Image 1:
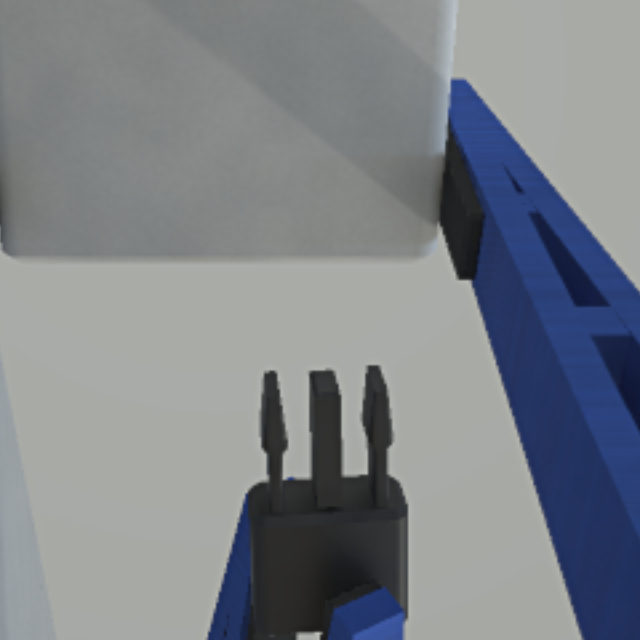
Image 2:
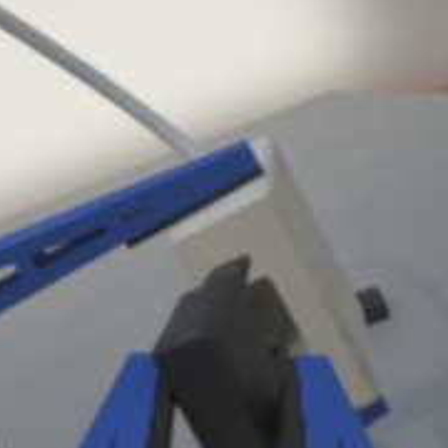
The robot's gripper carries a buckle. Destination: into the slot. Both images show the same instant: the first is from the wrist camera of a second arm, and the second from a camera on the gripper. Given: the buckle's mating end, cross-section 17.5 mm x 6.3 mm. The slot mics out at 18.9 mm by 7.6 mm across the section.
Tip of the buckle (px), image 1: (324, 381)
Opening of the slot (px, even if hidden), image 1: (219, 227)
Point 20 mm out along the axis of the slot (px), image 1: (219, 364)
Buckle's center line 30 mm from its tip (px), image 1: (328, 570)
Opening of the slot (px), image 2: (273, 324)
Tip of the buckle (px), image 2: (251, 303)
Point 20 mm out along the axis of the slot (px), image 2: (273, 368)
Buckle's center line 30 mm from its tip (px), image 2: (223, 386)
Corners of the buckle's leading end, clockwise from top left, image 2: (212, 268), (247, 253), (289, 338), (254, 351)
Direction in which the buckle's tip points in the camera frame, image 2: [0.14, -0.42, 0.90]
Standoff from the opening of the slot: 24.9 mm
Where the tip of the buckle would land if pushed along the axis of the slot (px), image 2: (254, 254)
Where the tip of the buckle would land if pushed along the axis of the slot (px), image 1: (331, 214)
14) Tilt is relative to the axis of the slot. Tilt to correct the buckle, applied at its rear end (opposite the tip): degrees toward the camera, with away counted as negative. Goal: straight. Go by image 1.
-5°
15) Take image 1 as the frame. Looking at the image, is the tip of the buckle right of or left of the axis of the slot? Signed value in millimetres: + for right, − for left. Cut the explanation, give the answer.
13.7
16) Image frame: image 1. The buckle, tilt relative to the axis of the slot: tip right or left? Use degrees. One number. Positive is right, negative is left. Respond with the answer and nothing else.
-3
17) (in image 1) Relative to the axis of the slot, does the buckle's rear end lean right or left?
Right
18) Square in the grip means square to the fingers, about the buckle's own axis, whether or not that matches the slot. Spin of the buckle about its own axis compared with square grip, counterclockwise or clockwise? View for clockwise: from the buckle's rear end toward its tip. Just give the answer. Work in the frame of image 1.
Counterclockwise
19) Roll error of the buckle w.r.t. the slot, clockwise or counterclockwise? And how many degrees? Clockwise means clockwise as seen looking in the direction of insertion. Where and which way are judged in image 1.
Clockwise, 2 degrees
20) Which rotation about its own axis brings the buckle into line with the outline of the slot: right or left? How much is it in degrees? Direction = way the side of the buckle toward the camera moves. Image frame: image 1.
Left, 2 degrees
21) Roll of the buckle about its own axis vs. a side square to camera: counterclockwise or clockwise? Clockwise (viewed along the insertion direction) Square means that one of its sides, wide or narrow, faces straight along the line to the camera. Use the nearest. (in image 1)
Clockwise
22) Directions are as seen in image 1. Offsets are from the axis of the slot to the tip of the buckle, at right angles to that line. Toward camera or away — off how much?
4.1 mm away from the camera.
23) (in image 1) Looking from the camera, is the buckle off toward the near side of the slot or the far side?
Far side
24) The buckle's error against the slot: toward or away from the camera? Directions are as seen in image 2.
Toward
